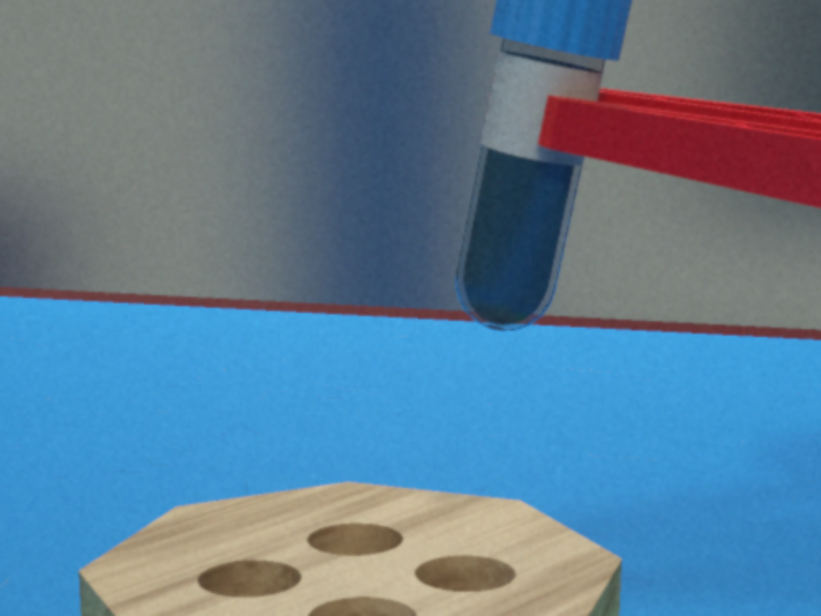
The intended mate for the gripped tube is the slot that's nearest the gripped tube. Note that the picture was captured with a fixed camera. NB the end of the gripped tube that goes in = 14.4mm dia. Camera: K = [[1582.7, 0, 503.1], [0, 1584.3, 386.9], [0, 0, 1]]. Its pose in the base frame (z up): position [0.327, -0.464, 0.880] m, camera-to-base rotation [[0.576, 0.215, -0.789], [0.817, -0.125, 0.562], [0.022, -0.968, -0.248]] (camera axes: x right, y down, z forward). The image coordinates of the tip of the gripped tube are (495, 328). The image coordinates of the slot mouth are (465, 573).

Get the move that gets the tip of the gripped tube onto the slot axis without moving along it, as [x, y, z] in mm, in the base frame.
[-0.7, -4.0, 0.0]

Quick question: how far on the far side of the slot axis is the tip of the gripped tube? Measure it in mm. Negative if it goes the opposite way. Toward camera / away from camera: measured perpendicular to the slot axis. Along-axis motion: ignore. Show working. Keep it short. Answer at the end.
Tip at (495, 328), slot at (465, 573)
Gap along the axis ≈ 36.6 mm
Pushed straight in, it lands at (490, 569)
Its miss has a component of 4.1 px further from the camera
Scale that way ≈ 2.44 px/mm
Offset = 4.1 / 2.44 = 1.7 mm
So: 1.7

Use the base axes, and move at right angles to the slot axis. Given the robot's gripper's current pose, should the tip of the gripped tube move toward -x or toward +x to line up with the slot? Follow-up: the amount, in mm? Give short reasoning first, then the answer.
Move to the right ≈ -3.7 mm, along [0.57, 0.82, 0.00]
Move further from the camera ≈ -1.7 mm, along [-0.82, 0.57, 0.00]
x: -3.7 × 0.57 + -1.7 × -0.82 = -0.7 mm
So: -x, 0.7 mm

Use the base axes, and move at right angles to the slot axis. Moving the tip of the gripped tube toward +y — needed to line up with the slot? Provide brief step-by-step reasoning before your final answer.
Move to the right ≈ -3.7 mm, along [0.57, 0.82, 0.00]
Move further from the camera ≈ -1.7 mm, along [-0.82, 0.57, 0.00]
y: -3.7 × 0.82 + -1.7 × 0.57 = -4.0 mm
So: no

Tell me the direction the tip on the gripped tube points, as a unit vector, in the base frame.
[-0.11, -0.14, -0.98]
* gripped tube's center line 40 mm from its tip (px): (554, 47)
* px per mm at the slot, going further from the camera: 2.5
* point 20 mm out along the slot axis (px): (467, 442)
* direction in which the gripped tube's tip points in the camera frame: [-0.20, 0.95, 0.25]
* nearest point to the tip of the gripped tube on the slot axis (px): (469, 330)
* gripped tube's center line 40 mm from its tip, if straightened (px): (501, 41)
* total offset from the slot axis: 4.1 mm
